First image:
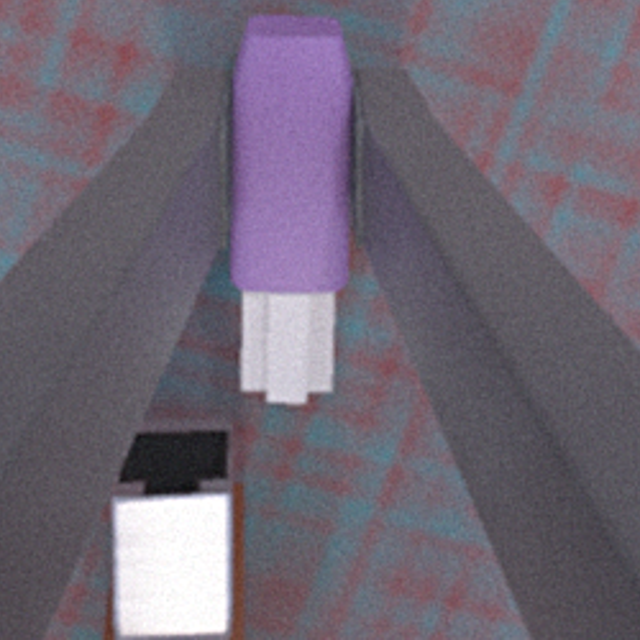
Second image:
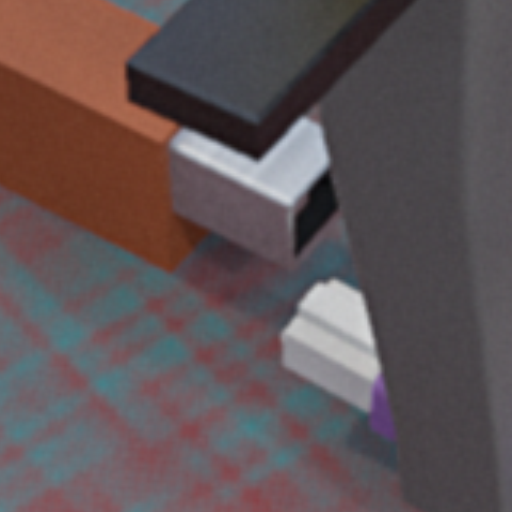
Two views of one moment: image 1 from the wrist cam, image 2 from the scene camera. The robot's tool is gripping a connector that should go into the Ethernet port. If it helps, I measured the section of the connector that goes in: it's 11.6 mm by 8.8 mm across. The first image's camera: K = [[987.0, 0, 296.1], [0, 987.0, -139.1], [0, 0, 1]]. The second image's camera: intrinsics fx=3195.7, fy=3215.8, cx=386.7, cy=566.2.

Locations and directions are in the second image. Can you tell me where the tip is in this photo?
(306,321)
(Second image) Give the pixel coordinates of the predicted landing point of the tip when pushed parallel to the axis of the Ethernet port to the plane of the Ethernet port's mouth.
(262,298)
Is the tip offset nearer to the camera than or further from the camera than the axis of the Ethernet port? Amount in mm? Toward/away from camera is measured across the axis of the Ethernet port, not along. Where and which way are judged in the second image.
4.5 mm nearer
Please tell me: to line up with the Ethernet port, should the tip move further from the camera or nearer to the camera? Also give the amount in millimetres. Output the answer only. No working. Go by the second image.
4.5 mm further
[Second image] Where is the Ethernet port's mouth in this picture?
(321,206)
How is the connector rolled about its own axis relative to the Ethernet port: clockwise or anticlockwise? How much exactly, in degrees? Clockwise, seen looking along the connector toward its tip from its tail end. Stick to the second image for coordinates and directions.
2.9 degrees clockwise
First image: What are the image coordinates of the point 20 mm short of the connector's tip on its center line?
(289,233)
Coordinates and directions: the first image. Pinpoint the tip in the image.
(287,375)
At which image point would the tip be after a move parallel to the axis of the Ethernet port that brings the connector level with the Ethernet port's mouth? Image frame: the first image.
(286,425)
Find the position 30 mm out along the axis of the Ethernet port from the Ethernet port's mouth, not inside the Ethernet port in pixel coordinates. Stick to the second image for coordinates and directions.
(508,300)
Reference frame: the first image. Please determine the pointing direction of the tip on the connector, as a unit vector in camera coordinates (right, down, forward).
[-0.02, 0.99, 0.13]
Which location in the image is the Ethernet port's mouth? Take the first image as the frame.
(175,455)
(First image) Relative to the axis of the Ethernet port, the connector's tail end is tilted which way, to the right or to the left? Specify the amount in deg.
0.7 degrees right
